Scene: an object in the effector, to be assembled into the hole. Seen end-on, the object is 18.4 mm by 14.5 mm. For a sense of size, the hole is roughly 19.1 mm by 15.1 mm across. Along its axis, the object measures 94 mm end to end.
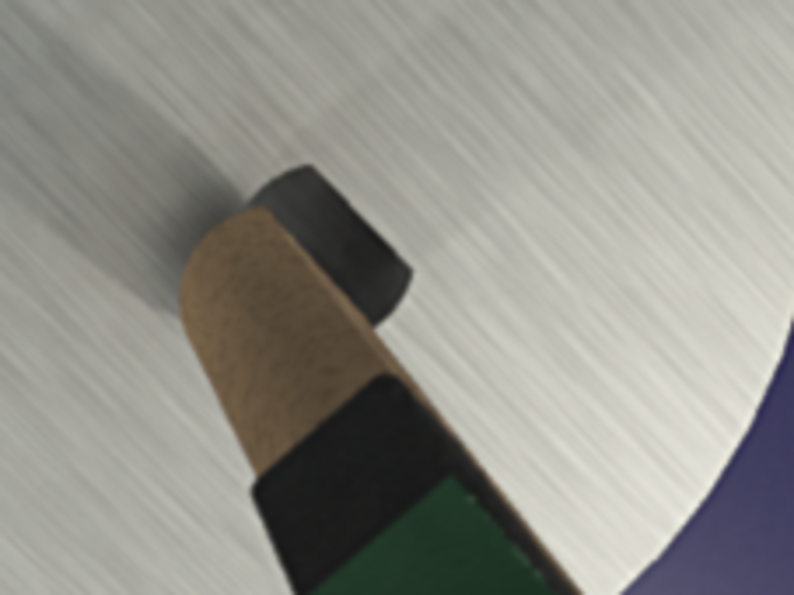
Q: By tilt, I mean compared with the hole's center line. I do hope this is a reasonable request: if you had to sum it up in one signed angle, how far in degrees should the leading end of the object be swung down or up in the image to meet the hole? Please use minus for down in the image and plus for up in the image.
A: -2°

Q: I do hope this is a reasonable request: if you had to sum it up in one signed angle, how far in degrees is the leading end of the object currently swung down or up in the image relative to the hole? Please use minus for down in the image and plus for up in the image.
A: +2°

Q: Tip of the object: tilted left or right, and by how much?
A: Left by 2°

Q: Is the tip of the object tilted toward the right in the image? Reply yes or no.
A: no

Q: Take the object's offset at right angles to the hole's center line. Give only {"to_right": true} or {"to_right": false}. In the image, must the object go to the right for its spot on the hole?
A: {"to_right": true}

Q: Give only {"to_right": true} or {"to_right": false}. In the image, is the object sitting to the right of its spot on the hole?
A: {"to_right": false}

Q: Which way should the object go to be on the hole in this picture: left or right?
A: right

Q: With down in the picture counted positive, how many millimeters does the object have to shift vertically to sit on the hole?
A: -2 mm

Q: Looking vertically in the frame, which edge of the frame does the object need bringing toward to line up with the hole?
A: The top edge

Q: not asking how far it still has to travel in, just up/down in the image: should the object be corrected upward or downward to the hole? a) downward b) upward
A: b

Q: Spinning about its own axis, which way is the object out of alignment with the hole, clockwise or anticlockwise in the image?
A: It's out clockwise.
